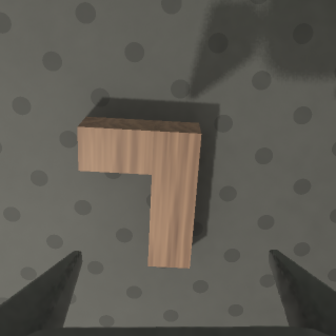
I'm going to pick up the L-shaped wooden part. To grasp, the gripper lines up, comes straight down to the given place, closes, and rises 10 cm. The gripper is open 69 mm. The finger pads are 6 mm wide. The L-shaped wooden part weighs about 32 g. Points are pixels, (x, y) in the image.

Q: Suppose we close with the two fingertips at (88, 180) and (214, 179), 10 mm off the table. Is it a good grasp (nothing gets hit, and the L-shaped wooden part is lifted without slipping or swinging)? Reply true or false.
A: true
